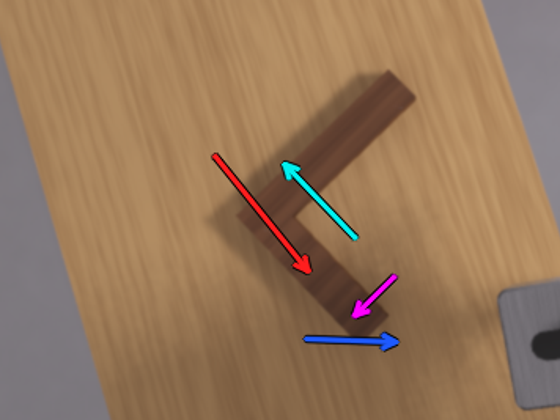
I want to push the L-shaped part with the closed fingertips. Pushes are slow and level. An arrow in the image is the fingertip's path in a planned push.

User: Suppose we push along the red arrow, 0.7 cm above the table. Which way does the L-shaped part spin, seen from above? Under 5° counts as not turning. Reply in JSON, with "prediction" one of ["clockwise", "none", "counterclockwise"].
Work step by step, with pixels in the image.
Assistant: The push goes from (215, 156) to (307, 270).
In the image, it goes mostly down.
The center of mass is at (327, 205).
The push's line passes left of the center of mass.
Pushing down, left of the center of mass, turns it counterclockwise.
Answer: {"prediction": "counterclockwise"}
